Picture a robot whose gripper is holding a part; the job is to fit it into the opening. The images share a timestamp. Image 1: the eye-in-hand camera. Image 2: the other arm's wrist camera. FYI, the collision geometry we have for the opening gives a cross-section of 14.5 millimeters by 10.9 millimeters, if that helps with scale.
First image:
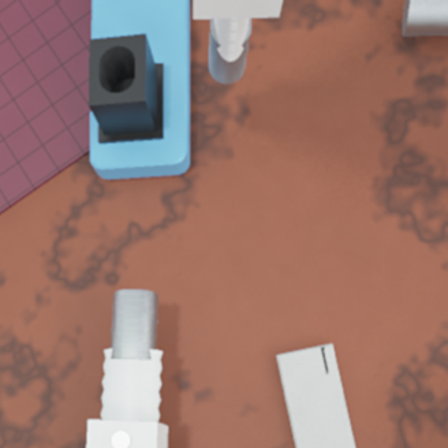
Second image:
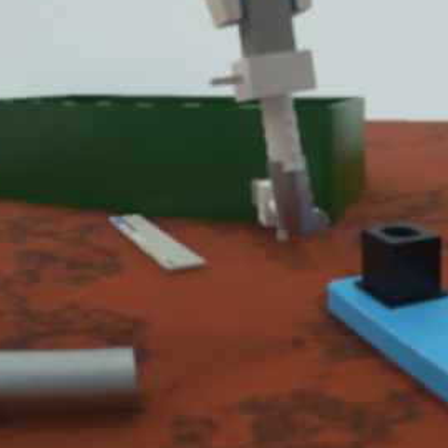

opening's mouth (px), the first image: [117, 69]
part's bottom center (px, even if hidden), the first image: [226, 60]
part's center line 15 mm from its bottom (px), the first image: [229, 31]
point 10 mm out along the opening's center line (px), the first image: [108, 49]
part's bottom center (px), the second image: [297, 225]
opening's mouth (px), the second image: [400, 231]
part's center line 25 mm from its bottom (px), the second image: [282, 142]
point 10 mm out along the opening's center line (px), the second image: [400, 200]
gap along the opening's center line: 5 mm
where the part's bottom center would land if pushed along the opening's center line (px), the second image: [298, 242]
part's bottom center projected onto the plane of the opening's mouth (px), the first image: [228, 70]
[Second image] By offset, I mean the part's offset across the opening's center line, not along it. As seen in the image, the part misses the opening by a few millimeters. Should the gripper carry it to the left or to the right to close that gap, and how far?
To the right, 31 mm
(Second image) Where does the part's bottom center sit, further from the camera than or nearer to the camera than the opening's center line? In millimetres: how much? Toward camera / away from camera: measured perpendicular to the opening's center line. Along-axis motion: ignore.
10 mm nearer
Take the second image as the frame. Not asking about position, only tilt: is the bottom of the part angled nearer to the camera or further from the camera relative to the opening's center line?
nearer
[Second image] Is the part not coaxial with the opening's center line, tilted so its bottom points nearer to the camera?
yes
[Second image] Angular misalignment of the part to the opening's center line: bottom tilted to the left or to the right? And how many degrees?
9° right
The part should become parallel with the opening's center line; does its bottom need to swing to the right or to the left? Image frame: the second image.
left
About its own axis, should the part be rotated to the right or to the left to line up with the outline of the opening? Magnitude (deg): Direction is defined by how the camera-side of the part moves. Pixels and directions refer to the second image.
0°
